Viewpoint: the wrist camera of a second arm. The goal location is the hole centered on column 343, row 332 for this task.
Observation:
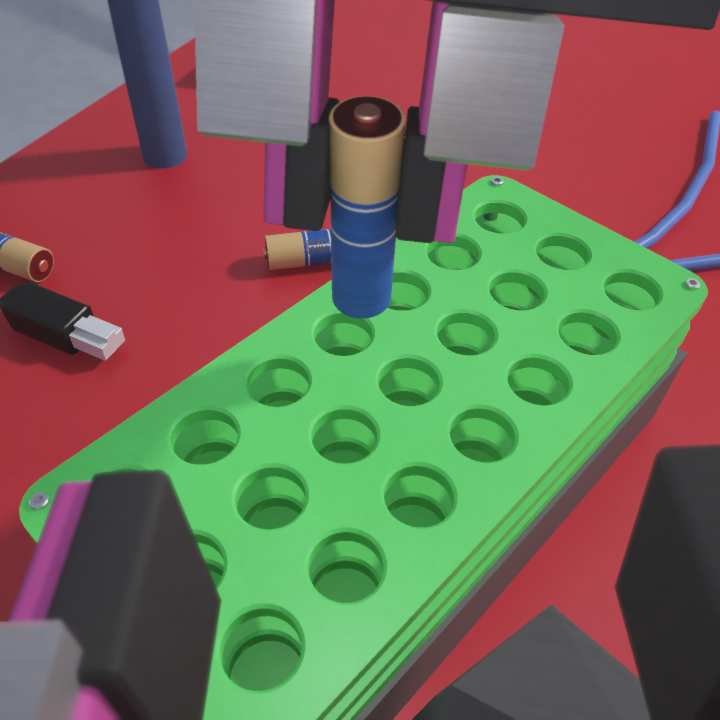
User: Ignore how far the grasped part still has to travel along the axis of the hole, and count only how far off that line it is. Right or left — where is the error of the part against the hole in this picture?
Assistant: Right

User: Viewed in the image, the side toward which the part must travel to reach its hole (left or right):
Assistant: Left

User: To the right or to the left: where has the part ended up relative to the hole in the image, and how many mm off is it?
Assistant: To the right, 4.5 mm

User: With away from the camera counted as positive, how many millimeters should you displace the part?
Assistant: 8.5 mm

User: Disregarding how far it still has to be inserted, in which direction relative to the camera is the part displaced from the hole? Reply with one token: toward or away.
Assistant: toward

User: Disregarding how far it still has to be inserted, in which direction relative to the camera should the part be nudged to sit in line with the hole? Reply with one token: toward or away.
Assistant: away

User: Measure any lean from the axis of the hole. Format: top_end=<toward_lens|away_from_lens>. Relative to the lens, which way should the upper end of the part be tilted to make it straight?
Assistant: top_end=away_from_lens
